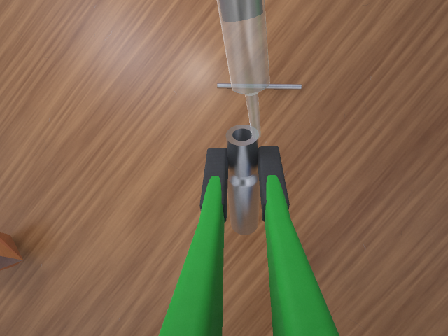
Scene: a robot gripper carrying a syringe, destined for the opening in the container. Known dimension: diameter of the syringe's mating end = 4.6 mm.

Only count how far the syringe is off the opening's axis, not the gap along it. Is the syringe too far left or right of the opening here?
right

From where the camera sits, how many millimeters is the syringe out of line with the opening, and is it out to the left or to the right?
5.9 mm, to the right

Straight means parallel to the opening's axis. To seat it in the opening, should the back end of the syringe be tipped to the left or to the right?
right

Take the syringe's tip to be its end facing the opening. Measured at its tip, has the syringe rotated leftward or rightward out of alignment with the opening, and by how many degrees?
Rightward, 7°

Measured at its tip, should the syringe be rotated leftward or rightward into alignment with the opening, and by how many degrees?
Leftward, 7°

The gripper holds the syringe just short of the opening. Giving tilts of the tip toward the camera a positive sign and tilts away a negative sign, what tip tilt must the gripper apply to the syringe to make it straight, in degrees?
-5°

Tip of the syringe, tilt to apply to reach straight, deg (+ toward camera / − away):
-5°

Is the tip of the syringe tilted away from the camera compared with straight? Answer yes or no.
no

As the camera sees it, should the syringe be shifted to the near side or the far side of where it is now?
the far side
